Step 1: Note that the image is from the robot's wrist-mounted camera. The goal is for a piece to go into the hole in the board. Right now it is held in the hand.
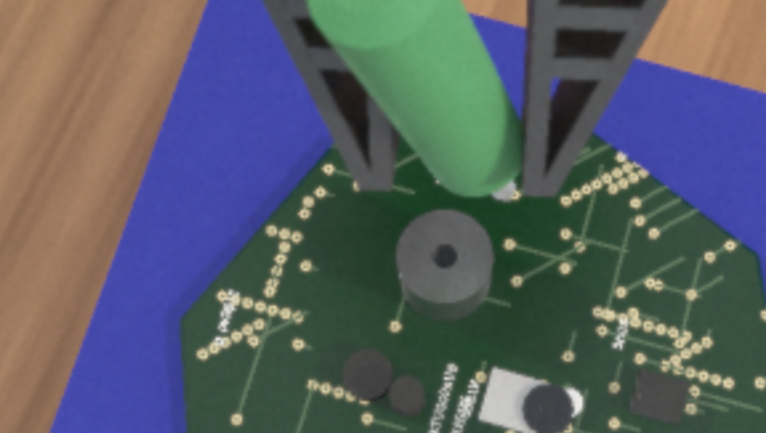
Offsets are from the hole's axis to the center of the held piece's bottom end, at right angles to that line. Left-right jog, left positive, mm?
8.1 mm

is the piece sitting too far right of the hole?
yes

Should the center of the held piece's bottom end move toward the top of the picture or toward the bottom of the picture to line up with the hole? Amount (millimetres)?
0.1 mm up

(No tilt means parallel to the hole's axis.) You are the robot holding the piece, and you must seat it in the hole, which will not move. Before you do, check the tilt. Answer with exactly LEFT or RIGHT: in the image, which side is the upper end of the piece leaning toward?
LEFT

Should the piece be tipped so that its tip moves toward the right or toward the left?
Its tip should move toward the left.
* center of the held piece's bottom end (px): [509, 199]
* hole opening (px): [444, 256]
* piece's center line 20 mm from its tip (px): [472, 140]
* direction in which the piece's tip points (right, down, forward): [0.19, 0.24, 0.95]

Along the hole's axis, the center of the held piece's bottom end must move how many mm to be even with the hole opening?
Can't tell exactly from nearly end-on: probably 20 to 38 mm. A side view would help.
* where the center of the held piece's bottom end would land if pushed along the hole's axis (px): [501, 257]
